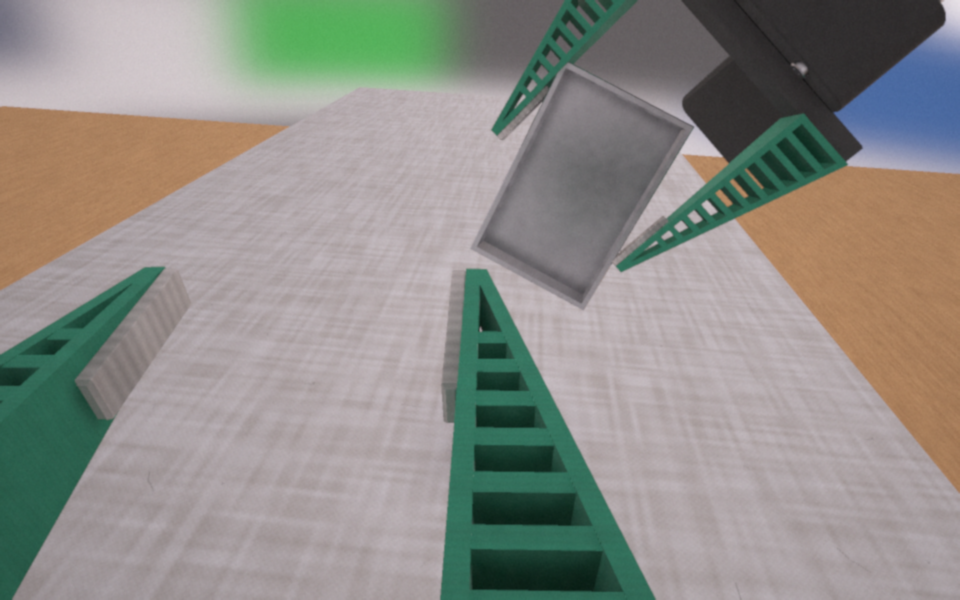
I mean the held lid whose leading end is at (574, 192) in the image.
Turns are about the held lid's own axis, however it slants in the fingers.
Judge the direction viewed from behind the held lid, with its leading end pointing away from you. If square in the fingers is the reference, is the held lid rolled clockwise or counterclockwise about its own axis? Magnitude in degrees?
19.2° clockwise
